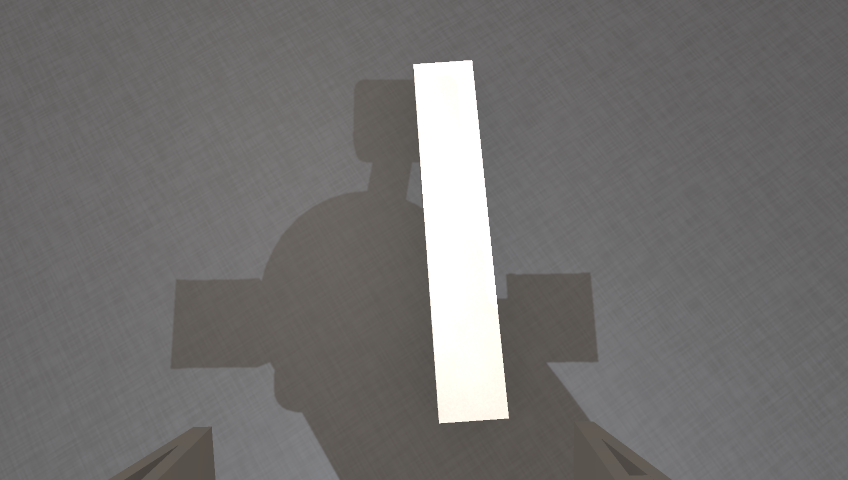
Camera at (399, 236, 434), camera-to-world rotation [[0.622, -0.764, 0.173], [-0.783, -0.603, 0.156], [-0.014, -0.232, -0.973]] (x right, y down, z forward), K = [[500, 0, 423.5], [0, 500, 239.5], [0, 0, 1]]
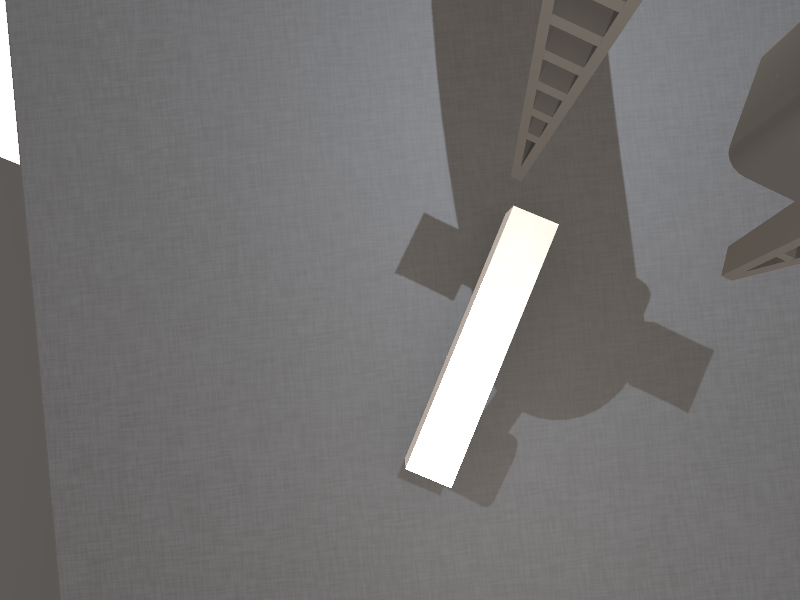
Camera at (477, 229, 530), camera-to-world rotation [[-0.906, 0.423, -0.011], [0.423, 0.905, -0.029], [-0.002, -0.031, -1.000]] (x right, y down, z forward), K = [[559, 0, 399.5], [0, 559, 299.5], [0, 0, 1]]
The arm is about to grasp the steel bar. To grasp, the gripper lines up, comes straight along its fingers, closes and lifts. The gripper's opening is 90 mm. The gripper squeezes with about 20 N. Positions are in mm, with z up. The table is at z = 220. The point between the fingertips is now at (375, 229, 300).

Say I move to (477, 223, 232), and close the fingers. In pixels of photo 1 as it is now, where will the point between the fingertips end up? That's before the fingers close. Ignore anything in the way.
(571, 227)

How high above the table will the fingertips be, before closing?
12 mm

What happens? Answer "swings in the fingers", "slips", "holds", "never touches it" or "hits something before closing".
hits something before closing

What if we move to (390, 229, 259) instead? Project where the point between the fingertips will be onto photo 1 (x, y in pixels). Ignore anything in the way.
(430, 393)

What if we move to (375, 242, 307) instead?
(352, 423)
